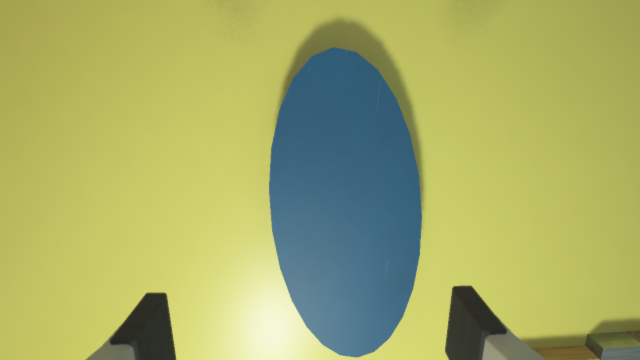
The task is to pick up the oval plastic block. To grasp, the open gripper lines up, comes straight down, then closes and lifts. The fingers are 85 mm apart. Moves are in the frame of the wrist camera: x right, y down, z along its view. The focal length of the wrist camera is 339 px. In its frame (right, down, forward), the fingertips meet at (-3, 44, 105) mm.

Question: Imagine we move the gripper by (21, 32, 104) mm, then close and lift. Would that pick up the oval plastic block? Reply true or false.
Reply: true

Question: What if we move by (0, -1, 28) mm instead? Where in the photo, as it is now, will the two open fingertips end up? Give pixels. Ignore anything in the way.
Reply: (203, 291) and (419, 286)

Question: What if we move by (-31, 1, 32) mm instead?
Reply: (129, 294) and (341, 289)
